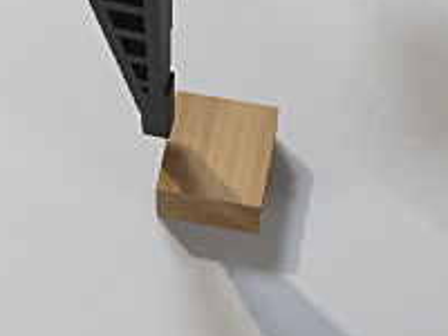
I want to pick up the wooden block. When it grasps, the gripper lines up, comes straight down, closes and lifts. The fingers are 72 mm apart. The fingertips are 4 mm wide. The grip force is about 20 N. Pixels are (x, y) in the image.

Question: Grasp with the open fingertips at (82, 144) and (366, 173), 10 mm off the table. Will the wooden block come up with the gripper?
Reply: Yes.
